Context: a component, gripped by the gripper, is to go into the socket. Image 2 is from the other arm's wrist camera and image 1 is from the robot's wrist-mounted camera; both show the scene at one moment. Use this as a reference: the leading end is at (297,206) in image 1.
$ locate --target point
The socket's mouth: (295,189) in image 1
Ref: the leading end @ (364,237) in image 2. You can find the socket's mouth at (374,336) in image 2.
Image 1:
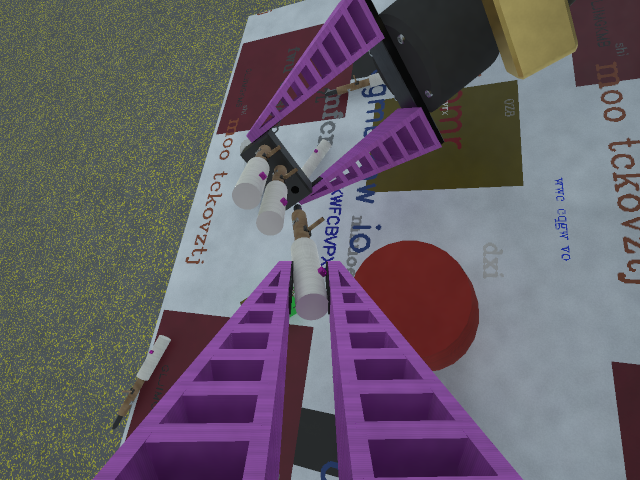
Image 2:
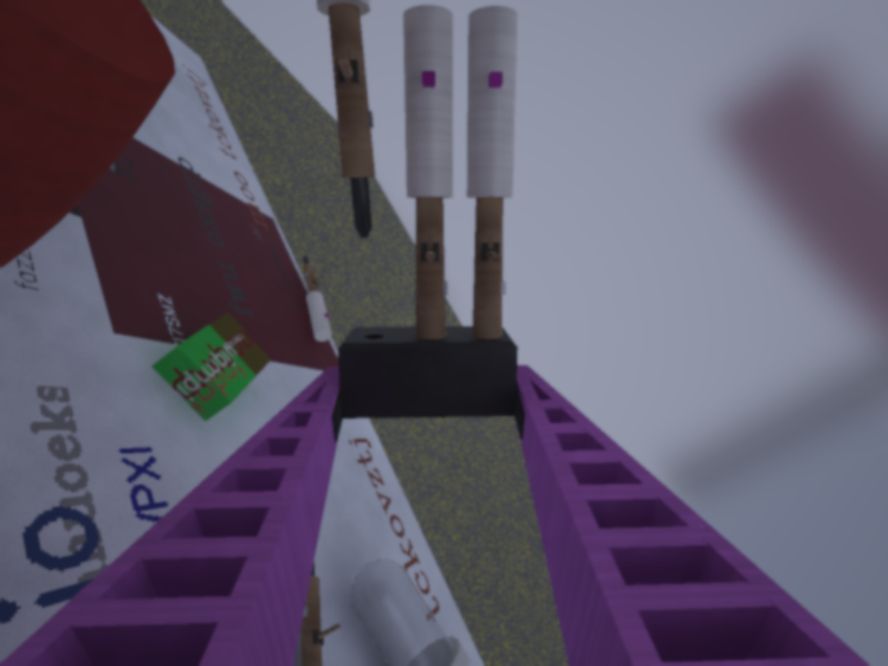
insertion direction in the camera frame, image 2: [0.00, 0.97, 0.22]
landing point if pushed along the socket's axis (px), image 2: (368,337)
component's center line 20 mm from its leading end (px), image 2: (356,149)
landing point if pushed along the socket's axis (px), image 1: (297,190)
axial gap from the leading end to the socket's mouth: 25 mm
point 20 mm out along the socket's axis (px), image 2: (371,257)

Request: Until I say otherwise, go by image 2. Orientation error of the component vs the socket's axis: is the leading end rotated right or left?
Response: right

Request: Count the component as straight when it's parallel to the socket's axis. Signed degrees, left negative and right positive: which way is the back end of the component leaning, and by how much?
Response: -3°
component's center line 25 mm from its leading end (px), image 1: (300,225)

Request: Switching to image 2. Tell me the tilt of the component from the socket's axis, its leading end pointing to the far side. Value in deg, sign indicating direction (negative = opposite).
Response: 3
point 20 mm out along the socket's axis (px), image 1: (294,202)
